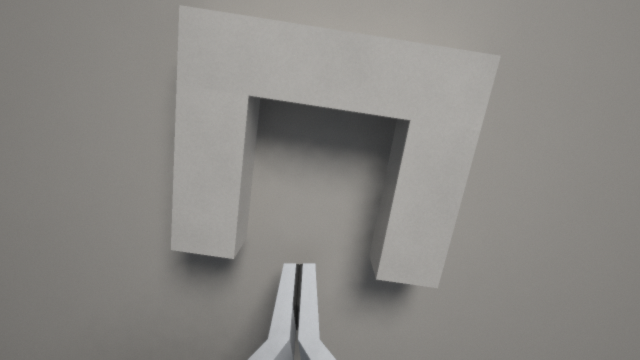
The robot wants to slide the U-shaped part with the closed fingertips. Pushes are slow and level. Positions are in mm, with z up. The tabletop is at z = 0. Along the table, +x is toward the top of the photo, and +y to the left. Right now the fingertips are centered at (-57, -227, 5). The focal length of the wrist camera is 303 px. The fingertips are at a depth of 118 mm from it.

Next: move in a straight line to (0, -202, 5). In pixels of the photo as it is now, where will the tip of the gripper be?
(227, 128)

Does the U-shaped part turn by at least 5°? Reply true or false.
true
